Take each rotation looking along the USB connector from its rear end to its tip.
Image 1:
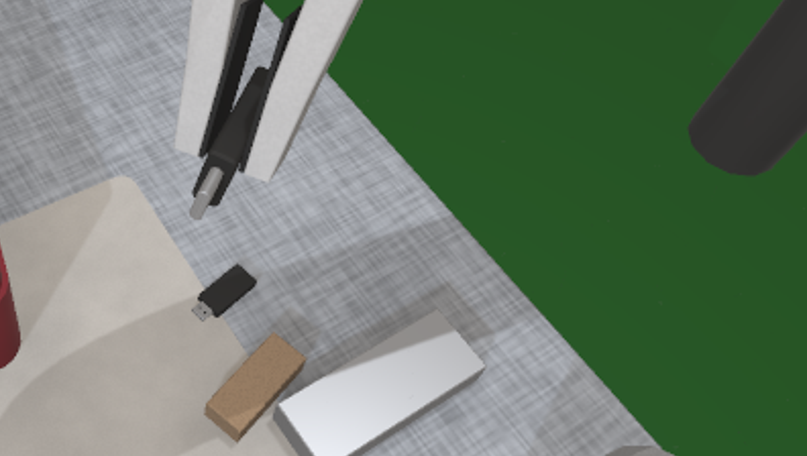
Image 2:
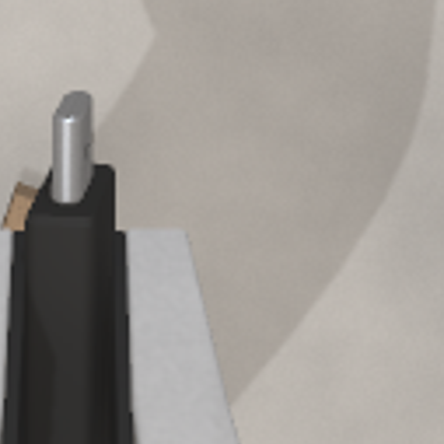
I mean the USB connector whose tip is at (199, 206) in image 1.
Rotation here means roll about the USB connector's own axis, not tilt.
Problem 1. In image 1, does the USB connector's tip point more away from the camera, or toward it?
toward
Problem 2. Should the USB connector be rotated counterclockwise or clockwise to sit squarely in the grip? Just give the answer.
clockwise
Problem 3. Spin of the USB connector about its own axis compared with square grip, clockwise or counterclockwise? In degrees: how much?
counterclockwise, 9.0°
